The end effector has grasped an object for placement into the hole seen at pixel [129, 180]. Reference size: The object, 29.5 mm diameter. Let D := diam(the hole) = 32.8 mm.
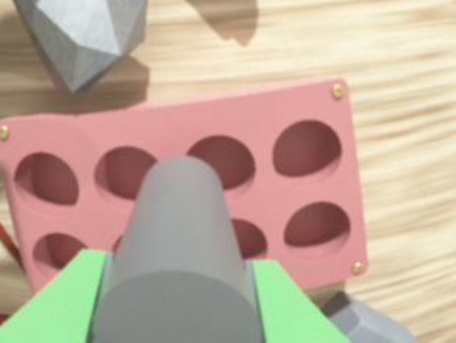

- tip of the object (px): [181, 193]
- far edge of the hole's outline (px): [118, 211]
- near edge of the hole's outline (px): [140, 148]
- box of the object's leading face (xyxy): [141, 155, 222, 229]
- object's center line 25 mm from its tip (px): [180, 218]
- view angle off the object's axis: 18°
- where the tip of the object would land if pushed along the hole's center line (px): [185, 169]
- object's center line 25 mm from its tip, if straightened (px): [178, 217]
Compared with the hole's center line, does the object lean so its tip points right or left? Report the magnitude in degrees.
1° left
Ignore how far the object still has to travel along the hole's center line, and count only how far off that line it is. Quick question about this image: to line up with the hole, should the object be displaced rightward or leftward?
It should be displaced leftward.
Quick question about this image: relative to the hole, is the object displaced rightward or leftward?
It's displaced rightward.
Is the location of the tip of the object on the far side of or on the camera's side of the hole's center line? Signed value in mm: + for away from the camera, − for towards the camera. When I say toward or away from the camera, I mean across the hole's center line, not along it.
-14.2
